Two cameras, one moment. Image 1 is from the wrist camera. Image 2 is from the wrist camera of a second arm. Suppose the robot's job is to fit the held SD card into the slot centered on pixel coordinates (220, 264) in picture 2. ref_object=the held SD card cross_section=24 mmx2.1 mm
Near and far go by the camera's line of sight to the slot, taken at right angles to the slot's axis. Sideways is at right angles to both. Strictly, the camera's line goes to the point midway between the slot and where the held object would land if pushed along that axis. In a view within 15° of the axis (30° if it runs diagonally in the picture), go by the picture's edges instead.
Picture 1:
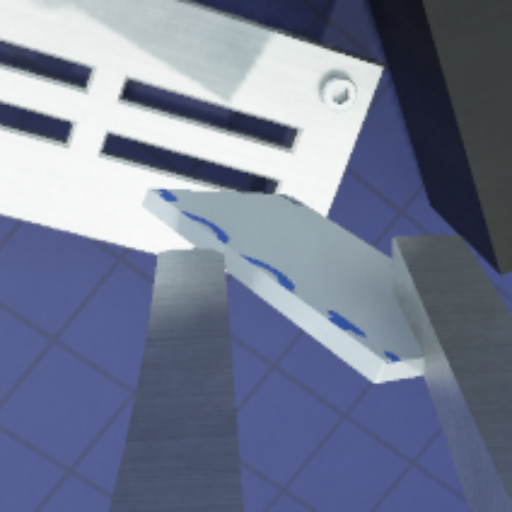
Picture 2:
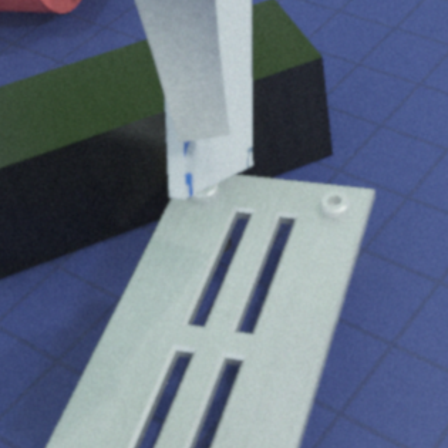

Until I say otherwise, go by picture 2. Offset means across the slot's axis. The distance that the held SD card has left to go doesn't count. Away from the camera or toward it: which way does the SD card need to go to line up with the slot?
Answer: away

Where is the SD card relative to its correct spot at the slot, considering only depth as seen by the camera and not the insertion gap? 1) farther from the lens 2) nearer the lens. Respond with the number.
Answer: 2

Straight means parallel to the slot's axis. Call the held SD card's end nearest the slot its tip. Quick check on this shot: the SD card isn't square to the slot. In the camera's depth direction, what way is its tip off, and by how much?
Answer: Toward the camera, 28°

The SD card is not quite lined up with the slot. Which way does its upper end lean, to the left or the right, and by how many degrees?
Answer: To the right, 13°

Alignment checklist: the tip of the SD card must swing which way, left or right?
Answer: right

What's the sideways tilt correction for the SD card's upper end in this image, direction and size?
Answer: Left, 13°

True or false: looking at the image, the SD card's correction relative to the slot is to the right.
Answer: False

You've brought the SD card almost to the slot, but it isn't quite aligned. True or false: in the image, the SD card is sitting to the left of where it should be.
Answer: False

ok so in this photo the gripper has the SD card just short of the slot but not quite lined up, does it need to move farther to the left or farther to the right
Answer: farther to the left
